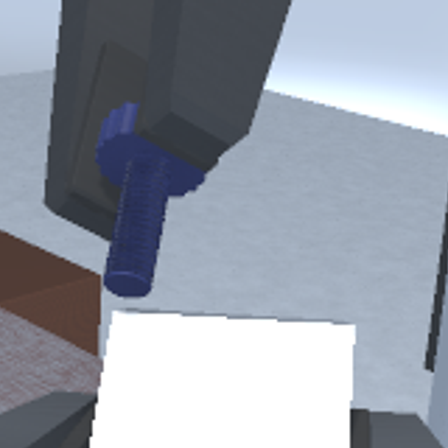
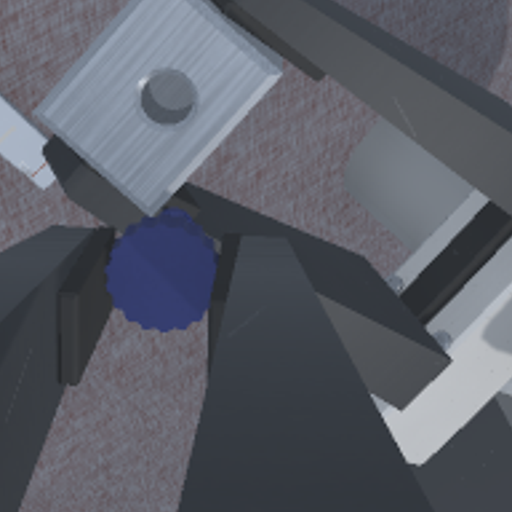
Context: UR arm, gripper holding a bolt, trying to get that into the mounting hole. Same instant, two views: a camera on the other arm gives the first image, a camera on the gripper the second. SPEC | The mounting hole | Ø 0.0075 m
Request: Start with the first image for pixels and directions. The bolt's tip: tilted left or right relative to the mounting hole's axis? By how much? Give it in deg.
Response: 0.8 degrees left

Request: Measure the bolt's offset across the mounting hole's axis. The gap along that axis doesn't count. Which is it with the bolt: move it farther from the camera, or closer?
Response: Move it farther from the camera, 11 mm.

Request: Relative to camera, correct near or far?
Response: Far

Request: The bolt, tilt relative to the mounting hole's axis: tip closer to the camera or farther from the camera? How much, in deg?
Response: 1.1 degrees farther

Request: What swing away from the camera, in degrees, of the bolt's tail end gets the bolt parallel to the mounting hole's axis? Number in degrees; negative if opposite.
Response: 1.1
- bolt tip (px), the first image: (126, 286)
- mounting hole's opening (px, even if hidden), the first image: (243, 349)
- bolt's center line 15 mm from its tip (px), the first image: (147, 184)
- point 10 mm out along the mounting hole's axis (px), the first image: (250, 282)
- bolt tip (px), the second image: (174, 226)
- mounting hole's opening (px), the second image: (166, 100)
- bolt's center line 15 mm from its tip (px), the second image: (166, 259)
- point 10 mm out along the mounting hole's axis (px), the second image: (159, 113)
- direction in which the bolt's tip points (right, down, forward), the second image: [0.01, -0.06, 1.00]
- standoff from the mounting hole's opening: 0 mm
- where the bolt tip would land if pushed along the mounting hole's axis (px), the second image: (174, 226)
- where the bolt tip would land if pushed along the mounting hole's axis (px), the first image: (126, 288)
